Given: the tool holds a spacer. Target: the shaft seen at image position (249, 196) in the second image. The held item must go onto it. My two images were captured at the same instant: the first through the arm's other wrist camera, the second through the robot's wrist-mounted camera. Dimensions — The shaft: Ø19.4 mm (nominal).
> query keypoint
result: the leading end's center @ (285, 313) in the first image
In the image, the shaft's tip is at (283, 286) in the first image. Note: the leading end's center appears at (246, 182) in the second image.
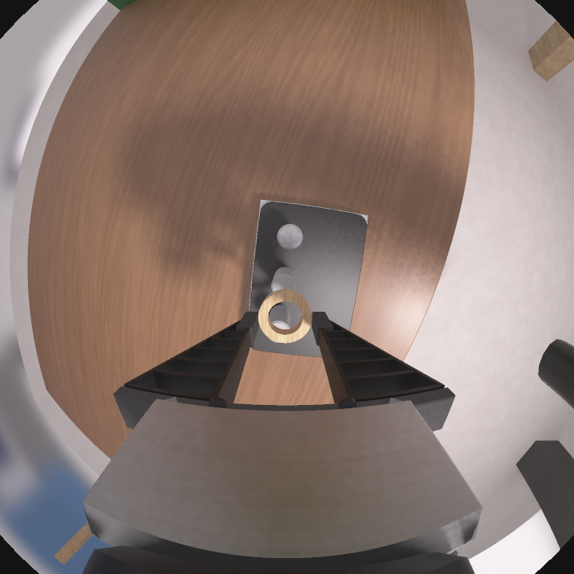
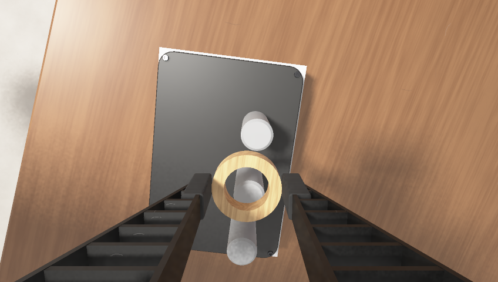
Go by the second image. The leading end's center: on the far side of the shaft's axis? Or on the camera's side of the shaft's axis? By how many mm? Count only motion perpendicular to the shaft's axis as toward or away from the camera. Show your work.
Leading end at (246, 182), shaft at (249, 196)
Gap along the axis ≈ 20.4 mm
Pushed straight on, it lands at (247, 171)
Its miss has a component of 24.5 px towards the camera
Scale that way ≈ 1.57 px/mm
Offset = 24.5 / 1.57 = 15.6 mm
Final answer: Camera's side, 15.6 mm

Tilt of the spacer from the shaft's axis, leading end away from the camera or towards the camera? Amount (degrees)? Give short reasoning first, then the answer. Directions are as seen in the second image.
If it were straight, the spacer would be seen about 19° from end-on
It's seen about 19° from end-on
Its back end leans 19 - 19 = 0°
Final answer: 0 degrees
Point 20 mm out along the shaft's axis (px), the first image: (283, 291)
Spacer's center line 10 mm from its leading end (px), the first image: (285, 318)
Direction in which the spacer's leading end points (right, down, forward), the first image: [0.00, -0.19, 0.98]
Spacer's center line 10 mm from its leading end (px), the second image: (246, 189)
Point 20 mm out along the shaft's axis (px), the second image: (249, 209)
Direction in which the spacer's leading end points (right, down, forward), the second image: [0.00, -0.19, 0.98]
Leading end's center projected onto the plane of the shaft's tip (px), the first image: (285, 306)
